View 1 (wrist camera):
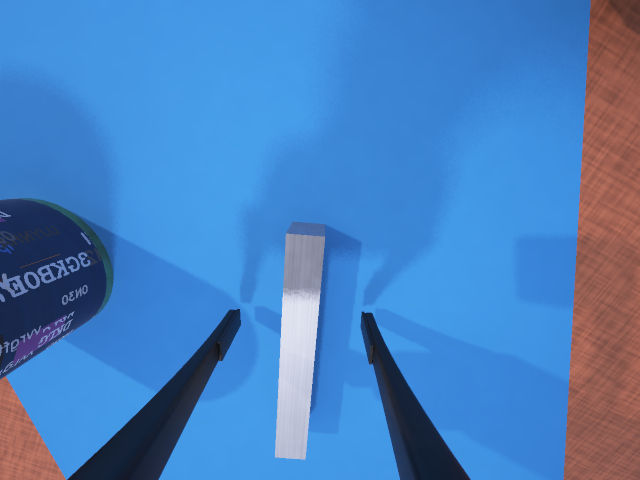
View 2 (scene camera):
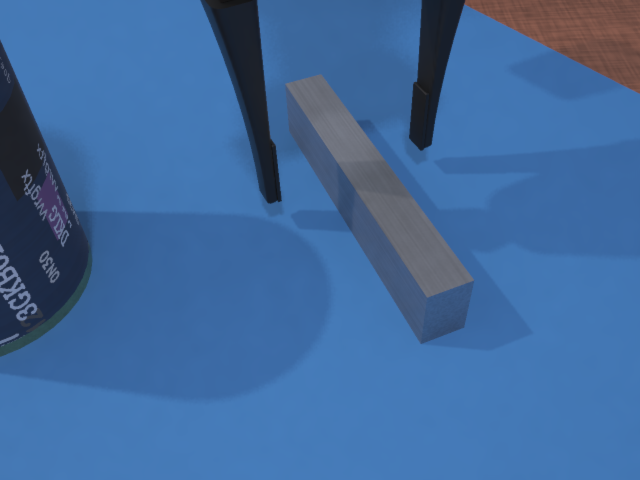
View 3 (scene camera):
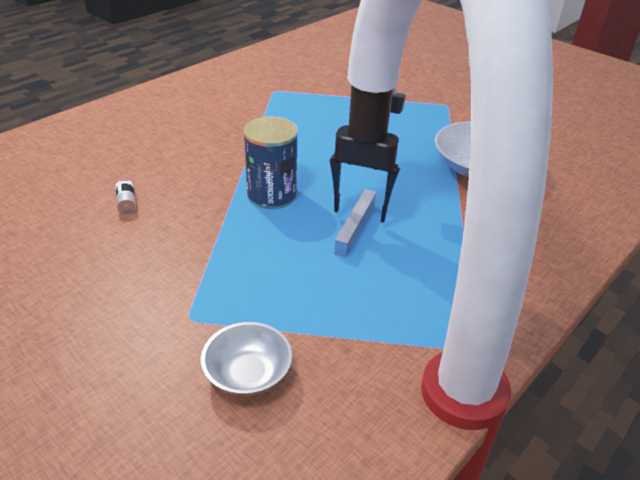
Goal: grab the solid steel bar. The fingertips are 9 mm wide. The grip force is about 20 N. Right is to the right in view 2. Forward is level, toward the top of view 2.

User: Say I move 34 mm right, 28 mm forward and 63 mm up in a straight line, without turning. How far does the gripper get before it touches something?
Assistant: All the way
